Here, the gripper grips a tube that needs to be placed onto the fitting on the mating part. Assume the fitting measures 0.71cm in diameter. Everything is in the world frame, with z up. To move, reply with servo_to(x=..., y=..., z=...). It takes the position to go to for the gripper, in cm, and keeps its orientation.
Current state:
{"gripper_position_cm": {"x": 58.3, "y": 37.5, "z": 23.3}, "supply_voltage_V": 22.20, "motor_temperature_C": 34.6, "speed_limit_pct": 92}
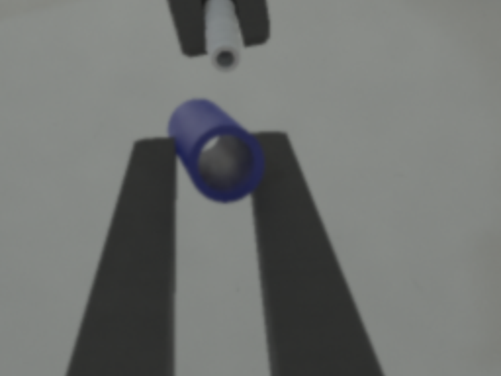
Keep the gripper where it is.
servo_to(x=58.3, y=37.5, z=23.3)
